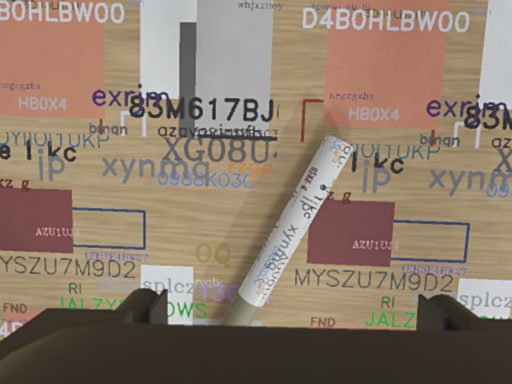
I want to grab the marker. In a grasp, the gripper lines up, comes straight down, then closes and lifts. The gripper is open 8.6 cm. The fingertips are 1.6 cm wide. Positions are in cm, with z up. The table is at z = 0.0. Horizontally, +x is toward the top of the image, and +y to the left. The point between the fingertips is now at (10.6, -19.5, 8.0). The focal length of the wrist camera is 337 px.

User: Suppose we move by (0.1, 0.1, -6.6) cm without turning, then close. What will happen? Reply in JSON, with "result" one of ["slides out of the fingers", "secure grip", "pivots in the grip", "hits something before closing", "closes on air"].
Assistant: {"result": "slides out of the fingers"}

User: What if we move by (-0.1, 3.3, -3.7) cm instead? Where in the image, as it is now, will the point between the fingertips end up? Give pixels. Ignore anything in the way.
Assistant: (212, 275)

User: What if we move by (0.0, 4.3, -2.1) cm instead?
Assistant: (183, 288)

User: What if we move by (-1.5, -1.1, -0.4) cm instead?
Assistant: (320, 348)

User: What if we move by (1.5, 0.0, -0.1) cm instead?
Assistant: (291, 270)
